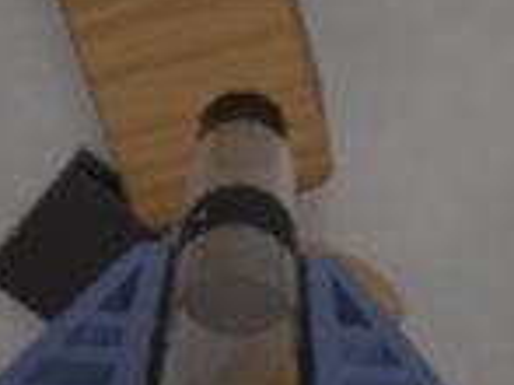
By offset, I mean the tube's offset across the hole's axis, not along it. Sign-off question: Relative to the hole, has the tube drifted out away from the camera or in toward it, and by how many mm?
In toward the camera, 3 mm
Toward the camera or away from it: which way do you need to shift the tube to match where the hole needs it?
Away
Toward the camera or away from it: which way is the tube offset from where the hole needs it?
Toward
